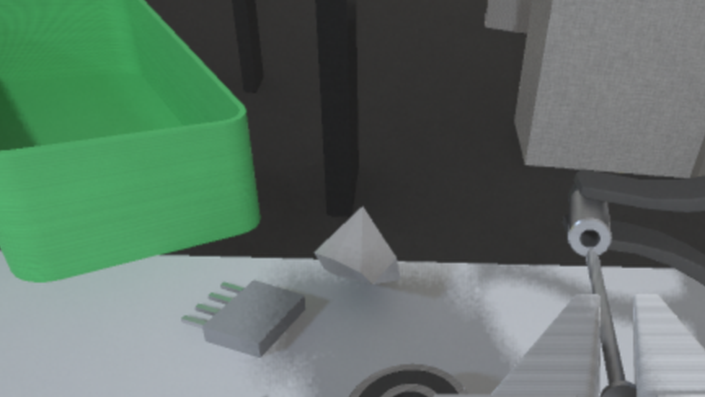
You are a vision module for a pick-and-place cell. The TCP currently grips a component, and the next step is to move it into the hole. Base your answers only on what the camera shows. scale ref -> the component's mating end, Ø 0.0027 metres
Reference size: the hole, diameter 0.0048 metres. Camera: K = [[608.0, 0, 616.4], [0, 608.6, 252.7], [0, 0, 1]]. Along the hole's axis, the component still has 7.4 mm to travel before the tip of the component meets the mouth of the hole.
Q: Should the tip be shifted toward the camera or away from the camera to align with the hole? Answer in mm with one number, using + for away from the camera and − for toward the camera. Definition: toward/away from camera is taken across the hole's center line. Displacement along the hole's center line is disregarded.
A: 1
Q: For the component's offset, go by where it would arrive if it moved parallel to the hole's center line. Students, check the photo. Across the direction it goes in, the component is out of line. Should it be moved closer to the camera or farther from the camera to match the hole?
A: Farther
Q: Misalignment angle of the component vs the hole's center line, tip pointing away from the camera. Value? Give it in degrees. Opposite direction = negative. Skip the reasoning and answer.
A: 3
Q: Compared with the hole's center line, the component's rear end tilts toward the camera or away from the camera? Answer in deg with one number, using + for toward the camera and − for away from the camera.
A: 3
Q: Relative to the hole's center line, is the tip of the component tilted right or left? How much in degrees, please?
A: left, 4°
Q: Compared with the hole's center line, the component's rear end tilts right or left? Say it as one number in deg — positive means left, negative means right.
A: -4
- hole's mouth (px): (589, 238)
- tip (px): (590, 248)
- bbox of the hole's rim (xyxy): [579, 229, 600, 247]
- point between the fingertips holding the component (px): (616, 320)
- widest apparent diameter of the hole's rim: 21 px
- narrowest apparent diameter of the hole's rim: 18 px
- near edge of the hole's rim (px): (589, 229)
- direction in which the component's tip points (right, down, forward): [-0.12, -0.43, 0.89]
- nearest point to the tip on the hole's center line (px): (590, 254)
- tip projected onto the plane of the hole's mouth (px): (589, 233)
